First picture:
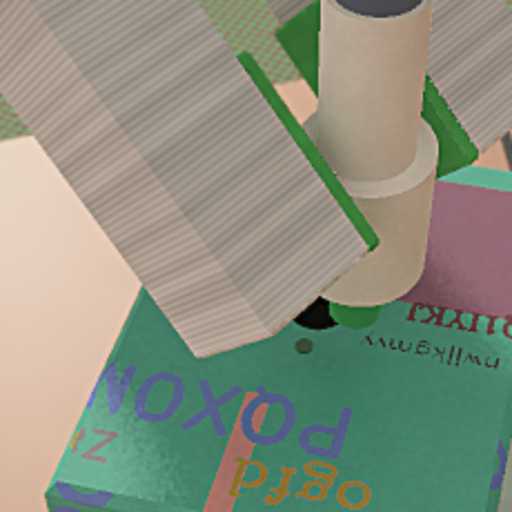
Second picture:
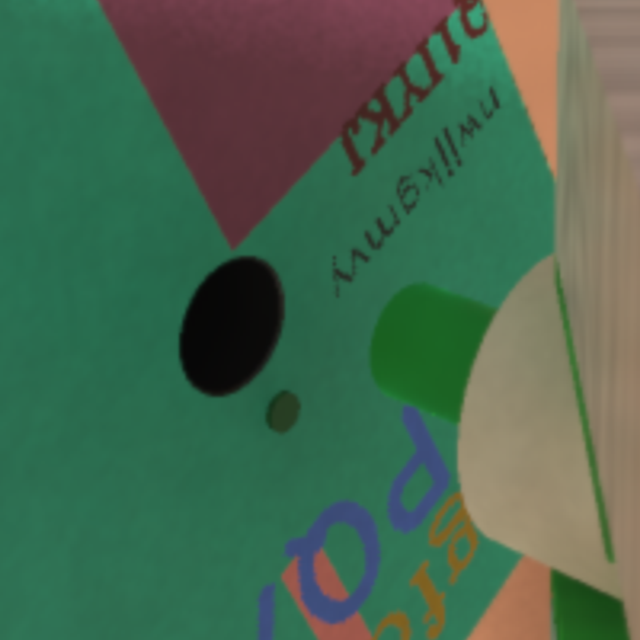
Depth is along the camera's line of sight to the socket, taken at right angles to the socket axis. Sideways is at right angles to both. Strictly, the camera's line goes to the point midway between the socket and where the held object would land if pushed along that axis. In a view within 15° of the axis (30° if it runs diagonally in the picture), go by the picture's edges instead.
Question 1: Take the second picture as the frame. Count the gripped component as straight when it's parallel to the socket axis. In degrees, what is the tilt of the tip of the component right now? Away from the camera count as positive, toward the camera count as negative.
-4°
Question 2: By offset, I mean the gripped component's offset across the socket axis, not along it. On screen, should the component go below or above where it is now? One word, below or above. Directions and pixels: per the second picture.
below
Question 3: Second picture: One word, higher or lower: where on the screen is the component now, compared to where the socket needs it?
higher
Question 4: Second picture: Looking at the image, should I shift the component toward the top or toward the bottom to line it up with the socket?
Shift it toward the bottom of the image.
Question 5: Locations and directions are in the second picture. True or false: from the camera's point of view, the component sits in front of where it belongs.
False
